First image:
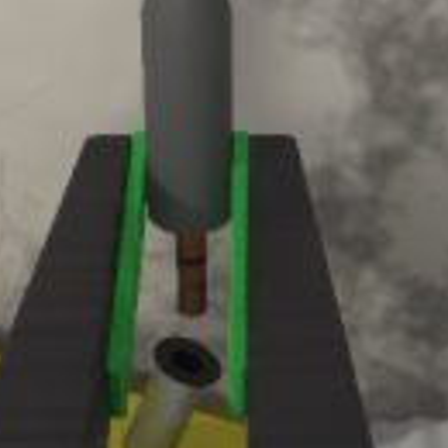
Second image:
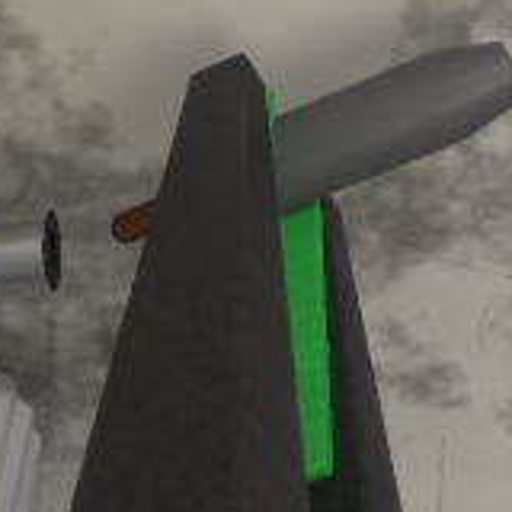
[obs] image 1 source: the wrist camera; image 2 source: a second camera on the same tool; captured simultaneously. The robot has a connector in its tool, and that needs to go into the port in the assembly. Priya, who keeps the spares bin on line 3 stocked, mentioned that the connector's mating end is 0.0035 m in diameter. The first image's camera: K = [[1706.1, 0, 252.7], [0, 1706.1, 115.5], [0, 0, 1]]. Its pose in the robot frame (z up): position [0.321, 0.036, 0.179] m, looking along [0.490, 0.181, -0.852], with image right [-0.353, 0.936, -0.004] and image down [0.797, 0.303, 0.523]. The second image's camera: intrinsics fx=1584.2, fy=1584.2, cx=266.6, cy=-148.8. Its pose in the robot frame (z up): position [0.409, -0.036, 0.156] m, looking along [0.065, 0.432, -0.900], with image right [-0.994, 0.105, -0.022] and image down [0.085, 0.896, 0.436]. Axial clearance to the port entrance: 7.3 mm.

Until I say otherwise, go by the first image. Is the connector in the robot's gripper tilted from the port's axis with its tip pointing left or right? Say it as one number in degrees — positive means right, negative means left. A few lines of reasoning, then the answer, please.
Tip at (192, 311)
30 mm back along its center line: (187, 87)
If it were straight, that would be at (286, 105)
The difference has a component of 97.1 px left
At about 9.28 px/mm, that's 97.1 / 9.28 = 10.5 mm
Its back end leans asin(10.5 / 30) = 20° that way, so its tip points right
=> 20

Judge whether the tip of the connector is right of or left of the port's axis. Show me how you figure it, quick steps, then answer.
Tip at (192, 311), port at (187, 361)
Gap along the axis ≈ 7.3 mm
Pushed straight in, it lands at (172, 357)
Its miss has a component of 16.0 px left
Scale that way ≈ 8.43 px/mm
Offset = 16.0 / 8.43 = 1.9 mm
=> Left

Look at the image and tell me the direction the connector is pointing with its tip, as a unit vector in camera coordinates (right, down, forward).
[0.00, 0.86, 0.50]

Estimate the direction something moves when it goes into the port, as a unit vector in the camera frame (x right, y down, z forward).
[-0.35, 0.80, 0.49]

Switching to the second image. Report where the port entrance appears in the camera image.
(52, 250)

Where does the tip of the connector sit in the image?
(116, 231)

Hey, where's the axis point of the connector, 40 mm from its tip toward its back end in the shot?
(457, 91)

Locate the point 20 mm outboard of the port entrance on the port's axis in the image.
(235, 237)

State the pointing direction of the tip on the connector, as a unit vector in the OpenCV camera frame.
[-0.89, 0.41, 0.19]

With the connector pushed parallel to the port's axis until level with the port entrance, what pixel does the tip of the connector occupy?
(49, 236)

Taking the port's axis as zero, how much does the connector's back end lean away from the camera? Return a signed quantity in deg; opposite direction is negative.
-12

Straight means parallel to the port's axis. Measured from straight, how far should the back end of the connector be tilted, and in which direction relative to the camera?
12°, away from the camera
